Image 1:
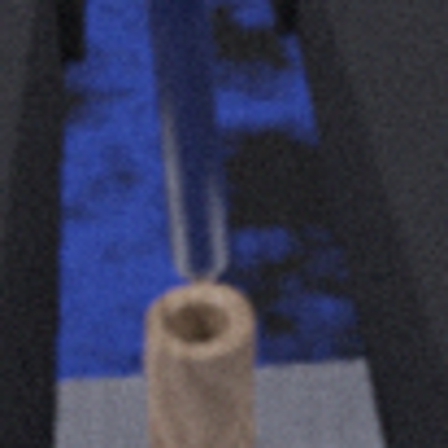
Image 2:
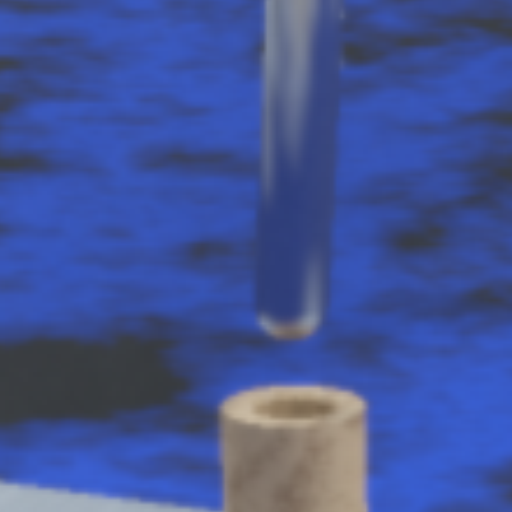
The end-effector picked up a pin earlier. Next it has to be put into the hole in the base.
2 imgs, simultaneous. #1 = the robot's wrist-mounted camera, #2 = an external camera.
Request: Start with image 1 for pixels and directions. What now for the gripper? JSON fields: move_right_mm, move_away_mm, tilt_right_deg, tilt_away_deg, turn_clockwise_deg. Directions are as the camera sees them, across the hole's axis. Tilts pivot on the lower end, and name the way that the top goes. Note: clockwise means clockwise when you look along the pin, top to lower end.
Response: {"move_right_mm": -0.5, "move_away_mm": 0.4, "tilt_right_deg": 4, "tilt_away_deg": 0, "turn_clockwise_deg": 0}
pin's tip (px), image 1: (202, 276)
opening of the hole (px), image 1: (199, 319)
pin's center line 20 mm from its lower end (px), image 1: (189, 131)
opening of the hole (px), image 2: (293, 406)
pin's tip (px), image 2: (289, 337)
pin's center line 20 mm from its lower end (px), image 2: (299, 132)
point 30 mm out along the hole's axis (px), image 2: (289, 96)
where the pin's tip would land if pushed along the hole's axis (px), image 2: (290, 404)
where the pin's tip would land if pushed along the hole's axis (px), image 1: (203, 321)
